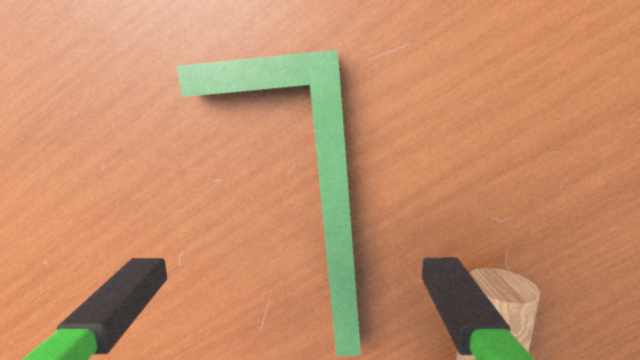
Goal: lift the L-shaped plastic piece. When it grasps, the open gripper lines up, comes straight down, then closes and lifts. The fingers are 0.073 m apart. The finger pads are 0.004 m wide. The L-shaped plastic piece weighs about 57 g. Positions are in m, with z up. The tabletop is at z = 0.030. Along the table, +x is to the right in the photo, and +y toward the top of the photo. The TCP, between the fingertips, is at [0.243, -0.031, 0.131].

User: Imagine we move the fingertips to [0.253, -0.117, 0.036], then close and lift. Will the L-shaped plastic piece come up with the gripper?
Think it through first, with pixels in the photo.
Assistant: Open fingertips: [266, 319] and [387, 319]
Their height above the table: 0.006 m
Way in: clear.
The fingers overlap it by 0.014 m from their tips.
Width at the pads: 0.013 m
Once gripped, the pads press on it head-on.
Weight: about 57 g
Center of mass: [314, 179], 0.090 m horizontally from the middle of where it's gripped
The pads can hold that.
Answer: Yes

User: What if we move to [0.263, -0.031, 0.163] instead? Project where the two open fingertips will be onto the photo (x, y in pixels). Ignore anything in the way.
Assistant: [199, 346] and [562, 347]

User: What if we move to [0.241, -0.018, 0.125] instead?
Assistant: [165, 219] and [412, 218]

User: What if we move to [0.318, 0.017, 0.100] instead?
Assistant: [413, 95] and [633, 93]

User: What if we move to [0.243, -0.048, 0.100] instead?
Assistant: [206, 268] and [397, 268]
